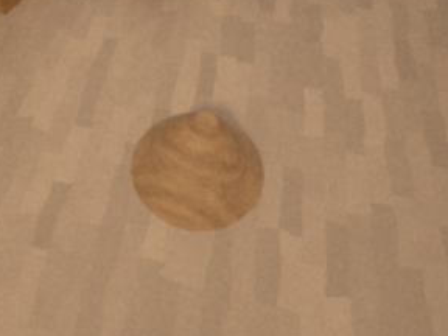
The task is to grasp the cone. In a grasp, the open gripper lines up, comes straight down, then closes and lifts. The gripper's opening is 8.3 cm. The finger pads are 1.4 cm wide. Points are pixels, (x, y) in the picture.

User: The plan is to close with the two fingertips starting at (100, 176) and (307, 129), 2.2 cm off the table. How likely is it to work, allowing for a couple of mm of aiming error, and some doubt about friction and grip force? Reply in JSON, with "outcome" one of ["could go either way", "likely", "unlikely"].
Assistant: {"outcome": "could go either way"}
